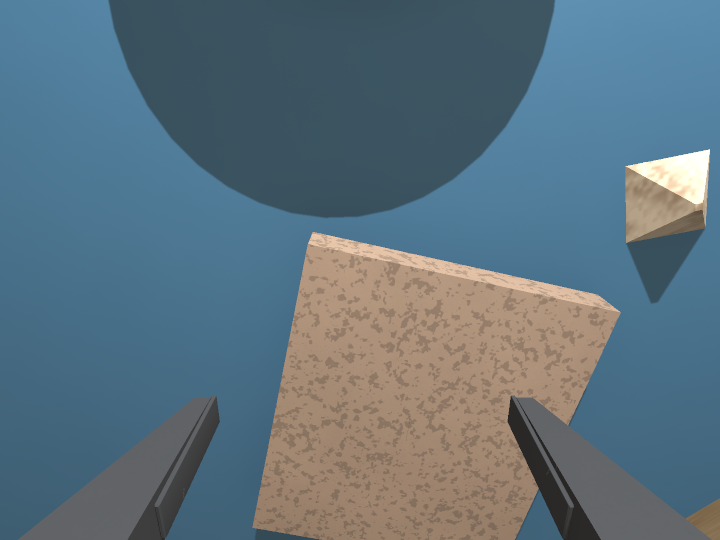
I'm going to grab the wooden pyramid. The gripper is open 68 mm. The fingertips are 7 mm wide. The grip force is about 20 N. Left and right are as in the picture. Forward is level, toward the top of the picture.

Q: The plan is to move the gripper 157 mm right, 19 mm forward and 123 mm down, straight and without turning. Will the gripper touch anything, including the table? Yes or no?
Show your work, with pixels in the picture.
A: Path of the gripper's tip: [363, 408] to [690, 215]
Height above the table: 143 mm to 20 mm
Nothing is in the way.
Answer: No
